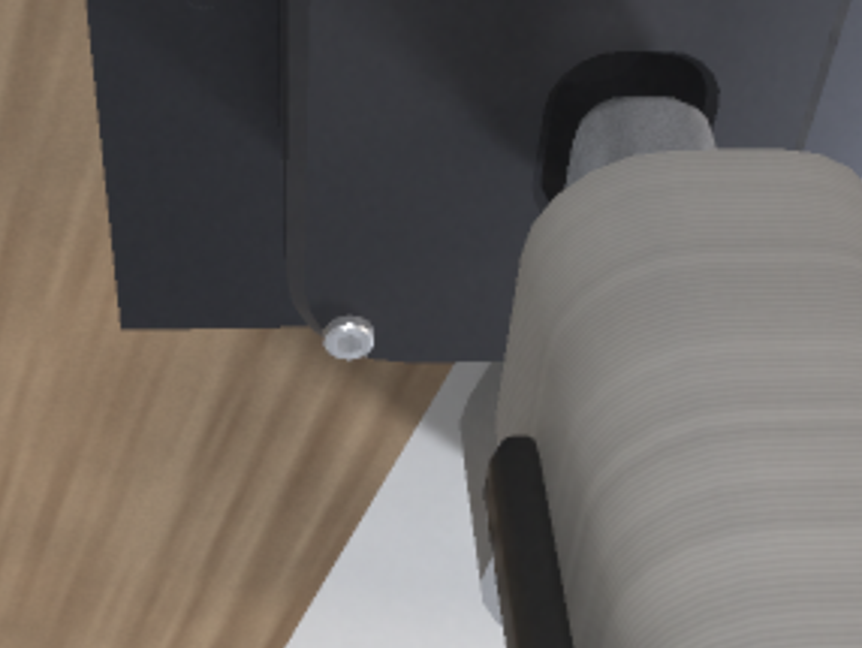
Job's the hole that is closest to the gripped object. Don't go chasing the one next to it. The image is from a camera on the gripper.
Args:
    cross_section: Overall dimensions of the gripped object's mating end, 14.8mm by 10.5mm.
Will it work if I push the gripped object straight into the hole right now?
Yes. It's lined up and straight, so slide it straight in.

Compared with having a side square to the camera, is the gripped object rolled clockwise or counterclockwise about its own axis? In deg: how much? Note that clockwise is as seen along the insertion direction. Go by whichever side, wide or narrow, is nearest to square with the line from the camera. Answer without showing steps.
Clockwise, 21°

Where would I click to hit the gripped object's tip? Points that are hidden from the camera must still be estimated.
[629, 163]

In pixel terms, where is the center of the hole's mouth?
[623, 145]

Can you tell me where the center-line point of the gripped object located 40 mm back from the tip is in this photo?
[739, 578]

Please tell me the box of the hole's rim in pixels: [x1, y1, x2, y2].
[542, 59, 708, 223]

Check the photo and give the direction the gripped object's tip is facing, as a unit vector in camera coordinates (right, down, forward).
[-0.05, -0.76, 0.65]

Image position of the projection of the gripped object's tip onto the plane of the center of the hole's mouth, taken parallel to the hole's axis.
[624, 146]

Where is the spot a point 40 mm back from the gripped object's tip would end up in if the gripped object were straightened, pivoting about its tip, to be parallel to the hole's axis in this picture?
[739, 578]

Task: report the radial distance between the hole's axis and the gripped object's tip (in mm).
0.1 mm
